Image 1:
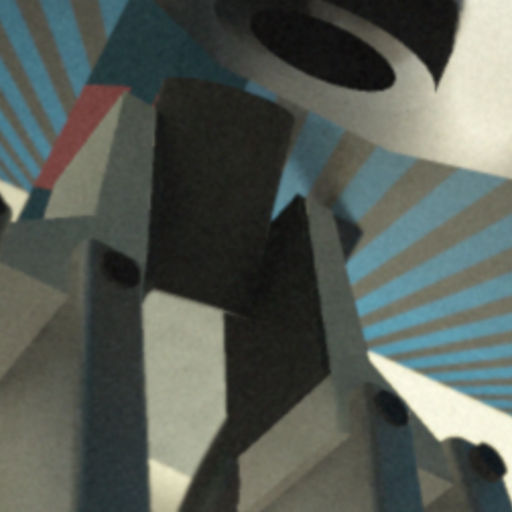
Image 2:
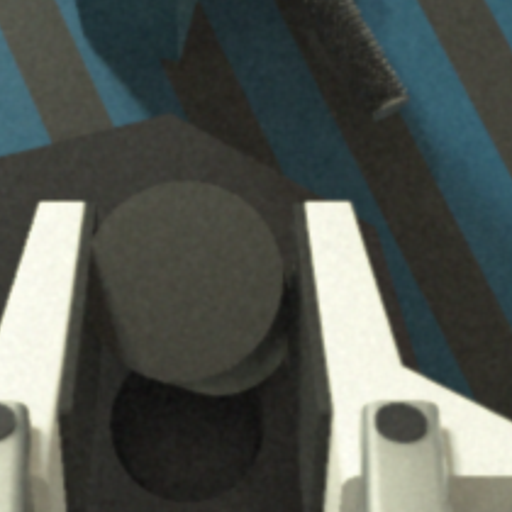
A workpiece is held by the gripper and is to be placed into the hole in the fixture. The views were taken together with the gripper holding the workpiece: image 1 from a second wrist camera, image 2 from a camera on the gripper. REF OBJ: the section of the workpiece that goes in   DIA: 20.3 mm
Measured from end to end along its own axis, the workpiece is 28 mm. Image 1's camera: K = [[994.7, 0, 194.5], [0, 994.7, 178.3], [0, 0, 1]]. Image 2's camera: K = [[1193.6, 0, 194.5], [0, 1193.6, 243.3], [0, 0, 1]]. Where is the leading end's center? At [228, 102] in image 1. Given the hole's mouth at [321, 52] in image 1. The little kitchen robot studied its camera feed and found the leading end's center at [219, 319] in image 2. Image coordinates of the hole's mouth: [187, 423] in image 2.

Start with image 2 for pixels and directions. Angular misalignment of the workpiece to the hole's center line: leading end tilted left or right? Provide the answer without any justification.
Right

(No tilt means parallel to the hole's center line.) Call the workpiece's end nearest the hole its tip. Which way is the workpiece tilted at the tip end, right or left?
Right

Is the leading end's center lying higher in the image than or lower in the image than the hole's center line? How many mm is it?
12.7 mm higher

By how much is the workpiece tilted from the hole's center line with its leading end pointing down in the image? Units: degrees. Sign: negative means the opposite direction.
0.3

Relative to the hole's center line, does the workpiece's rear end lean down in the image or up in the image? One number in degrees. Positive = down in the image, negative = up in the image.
-0.3

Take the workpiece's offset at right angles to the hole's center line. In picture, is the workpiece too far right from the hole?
Yes

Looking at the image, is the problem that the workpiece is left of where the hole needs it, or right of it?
It's right of it.

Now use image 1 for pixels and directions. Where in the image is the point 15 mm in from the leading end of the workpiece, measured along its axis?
[198, 205]

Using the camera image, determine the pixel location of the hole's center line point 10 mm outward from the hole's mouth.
[290, 119]

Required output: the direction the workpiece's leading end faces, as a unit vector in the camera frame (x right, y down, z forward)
[0.28, -0.95, 0.13]

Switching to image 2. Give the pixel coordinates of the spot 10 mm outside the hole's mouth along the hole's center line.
[186, 418]

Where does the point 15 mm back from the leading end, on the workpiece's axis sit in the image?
[200, 299]

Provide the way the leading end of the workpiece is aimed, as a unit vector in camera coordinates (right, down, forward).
[0.16, 0.21, 0.96]

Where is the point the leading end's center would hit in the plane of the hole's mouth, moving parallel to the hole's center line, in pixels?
[218, 328]

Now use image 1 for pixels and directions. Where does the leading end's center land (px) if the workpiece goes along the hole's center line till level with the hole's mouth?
[253, 50]
